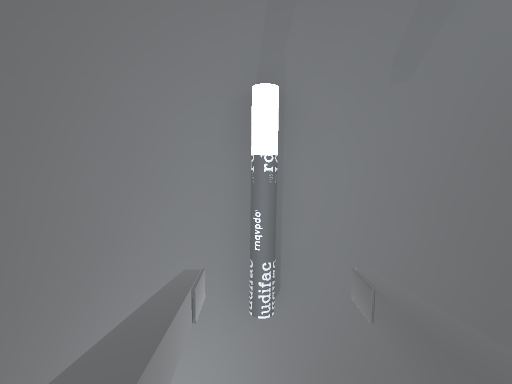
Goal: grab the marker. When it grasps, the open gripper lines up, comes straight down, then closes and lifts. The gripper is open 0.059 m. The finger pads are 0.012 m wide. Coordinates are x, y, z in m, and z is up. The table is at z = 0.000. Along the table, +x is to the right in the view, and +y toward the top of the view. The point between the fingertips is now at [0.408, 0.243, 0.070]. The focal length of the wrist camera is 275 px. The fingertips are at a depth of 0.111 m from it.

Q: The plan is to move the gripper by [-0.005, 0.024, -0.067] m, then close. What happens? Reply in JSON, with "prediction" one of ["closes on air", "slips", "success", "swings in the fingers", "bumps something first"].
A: {"prediction": "success"}
